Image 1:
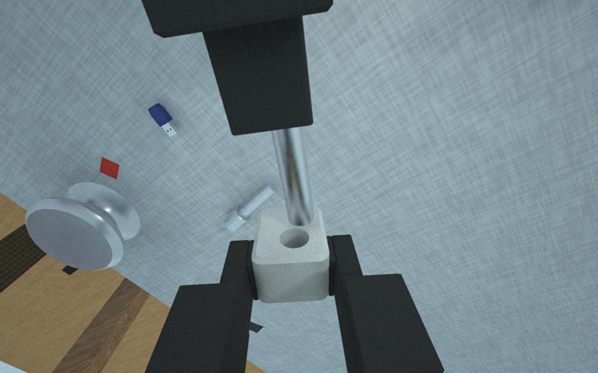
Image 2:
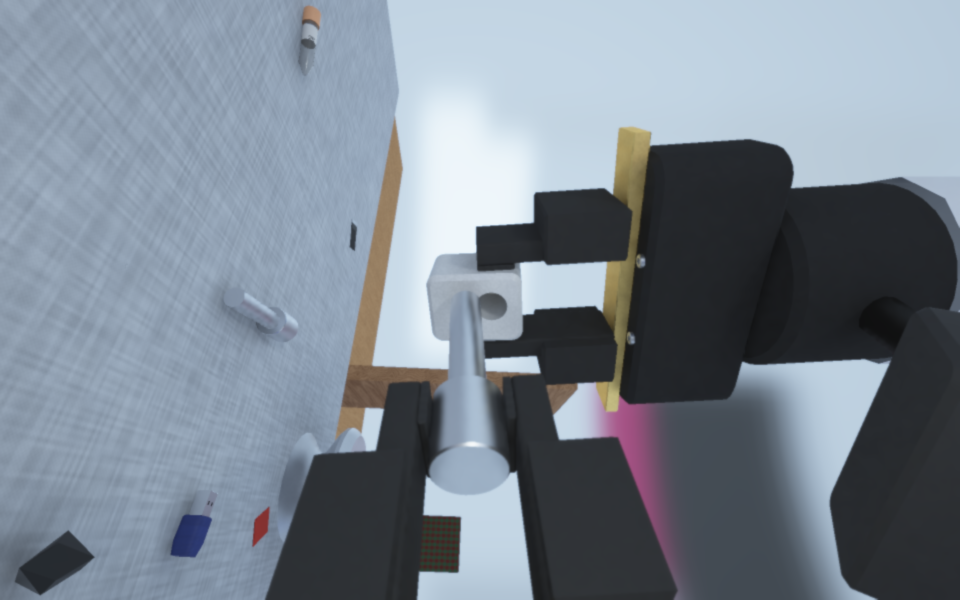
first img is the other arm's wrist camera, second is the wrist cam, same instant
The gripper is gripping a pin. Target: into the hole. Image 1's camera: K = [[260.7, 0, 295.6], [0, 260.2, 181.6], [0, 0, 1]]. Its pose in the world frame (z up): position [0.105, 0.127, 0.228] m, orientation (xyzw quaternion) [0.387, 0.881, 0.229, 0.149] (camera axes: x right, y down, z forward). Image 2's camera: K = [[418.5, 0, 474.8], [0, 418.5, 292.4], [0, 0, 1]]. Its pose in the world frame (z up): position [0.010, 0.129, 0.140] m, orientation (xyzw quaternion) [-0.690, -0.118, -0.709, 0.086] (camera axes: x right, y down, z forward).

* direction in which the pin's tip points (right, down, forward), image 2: [-0.03, -0.53, 0.85]
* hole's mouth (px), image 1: [294, 237]
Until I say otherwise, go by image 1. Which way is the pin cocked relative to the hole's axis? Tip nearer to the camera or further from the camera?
further
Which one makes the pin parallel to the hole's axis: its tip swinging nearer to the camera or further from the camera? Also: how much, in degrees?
5.1 degrees nearer
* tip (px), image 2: [465, 303]
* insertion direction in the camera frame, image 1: [0.05, 0.88, 0.47]
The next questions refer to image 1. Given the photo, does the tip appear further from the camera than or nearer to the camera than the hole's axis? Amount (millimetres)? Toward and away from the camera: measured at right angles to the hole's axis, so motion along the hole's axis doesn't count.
9.6 mm further
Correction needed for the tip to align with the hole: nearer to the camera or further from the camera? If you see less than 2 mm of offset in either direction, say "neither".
nearer
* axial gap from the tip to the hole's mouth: 3.4 mm
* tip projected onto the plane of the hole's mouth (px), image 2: [466, 299]
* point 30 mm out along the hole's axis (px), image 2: [488, 351]
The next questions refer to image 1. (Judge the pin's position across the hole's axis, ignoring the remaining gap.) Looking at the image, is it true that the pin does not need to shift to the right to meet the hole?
Yes
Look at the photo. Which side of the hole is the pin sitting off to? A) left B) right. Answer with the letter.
B
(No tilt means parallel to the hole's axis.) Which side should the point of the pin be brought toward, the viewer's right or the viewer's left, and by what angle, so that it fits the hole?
The viewer's left, 5.2°
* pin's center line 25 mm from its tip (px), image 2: [466, 345]
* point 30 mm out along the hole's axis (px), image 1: [290, 171]
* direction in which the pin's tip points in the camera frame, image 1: [0.14, 0.83, 0.54]
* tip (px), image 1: [301, 217]
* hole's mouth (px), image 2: [491, 306]
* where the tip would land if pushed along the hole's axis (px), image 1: [301, 223]
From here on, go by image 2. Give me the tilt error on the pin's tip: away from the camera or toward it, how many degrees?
Toward the camera, 4.4°
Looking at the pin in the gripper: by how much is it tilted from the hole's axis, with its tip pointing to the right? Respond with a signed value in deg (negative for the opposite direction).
-5.9
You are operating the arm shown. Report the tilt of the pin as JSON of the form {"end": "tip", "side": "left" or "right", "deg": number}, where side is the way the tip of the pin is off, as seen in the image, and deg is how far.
{"end": "tip", "side": "left", "deg": 5.9}
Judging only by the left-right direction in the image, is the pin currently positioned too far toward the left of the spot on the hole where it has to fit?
Yes
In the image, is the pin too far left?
Yes
